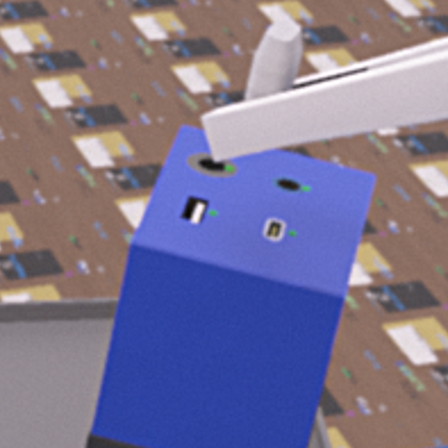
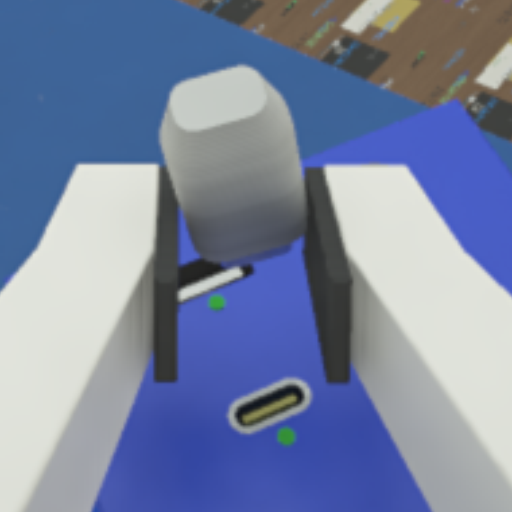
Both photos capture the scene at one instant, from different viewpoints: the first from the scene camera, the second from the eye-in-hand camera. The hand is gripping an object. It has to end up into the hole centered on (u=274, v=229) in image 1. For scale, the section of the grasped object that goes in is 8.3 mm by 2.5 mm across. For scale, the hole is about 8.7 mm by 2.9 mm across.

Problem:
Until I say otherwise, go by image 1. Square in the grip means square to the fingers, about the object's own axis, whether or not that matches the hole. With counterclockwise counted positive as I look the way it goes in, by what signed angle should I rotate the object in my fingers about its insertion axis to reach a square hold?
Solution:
-13°
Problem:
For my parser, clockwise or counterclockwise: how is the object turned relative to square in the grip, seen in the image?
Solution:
counterclockwise
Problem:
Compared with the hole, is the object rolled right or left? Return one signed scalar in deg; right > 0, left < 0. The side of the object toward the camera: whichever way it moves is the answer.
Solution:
-12
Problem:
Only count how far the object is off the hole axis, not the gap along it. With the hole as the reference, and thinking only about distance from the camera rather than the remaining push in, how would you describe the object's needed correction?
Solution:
Closer to the camera
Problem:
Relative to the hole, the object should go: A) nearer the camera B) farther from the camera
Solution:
A
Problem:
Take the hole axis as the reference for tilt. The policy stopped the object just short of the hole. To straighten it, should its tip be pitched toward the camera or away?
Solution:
Its tip should be pitched toward the camera.
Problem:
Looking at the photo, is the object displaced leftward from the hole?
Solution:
Yes
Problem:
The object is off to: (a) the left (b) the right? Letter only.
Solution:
a
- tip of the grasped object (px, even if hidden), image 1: [257, 143]
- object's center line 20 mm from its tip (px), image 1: [274, 69]
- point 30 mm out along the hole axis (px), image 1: [301, 114]
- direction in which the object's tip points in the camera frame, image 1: [-0.24, 0.79, 0.57]
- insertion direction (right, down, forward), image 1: [-0.24, 0.86, 0.46]
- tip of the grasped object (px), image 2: [256, 252]
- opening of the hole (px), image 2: [269, 405]
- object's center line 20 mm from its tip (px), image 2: [232, 156]
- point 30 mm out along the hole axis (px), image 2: [270, 269]
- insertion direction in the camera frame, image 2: [0.05, 0.68, 0.73]
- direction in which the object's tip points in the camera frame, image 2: [0.17, 0.63, 0.76]
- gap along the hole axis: 19 mm
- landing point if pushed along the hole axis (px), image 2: [257, 338]
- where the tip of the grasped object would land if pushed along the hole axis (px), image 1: [240, 216]
